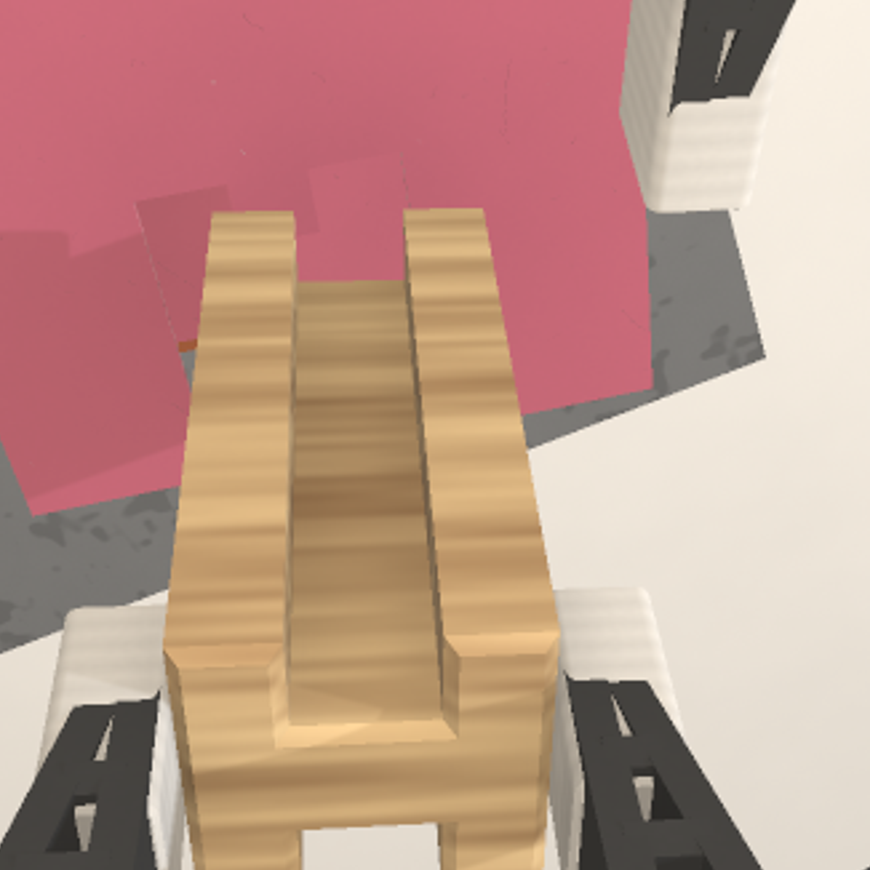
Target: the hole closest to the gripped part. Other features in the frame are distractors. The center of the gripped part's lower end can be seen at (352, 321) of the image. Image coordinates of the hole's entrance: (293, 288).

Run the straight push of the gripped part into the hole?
Not yet. Swing the gripped part's rear end 6° to the right and 5° away from the viewer, pivoting on its tip. Twist it 8° anticlockwise, as seen from its rear end. Shift the gripped part 6.4 mm to the left and 5.3 mm away from the viewer. Then guide it straight in.

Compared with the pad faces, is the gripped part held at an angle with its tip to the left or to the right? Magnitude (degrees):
0°

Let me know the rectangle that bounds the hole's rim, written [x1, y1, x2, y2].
[140, 159, 431, 403]

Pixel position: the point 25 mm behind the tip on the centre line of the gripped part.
(356, 439)

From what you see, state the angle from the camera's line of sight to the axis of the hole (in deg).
34

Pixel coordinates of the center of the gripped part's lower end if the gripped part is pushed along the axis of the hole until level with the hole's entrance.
(334, 245)

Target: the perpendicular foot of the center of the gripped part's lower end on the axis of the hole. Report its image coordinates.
(308, 366)
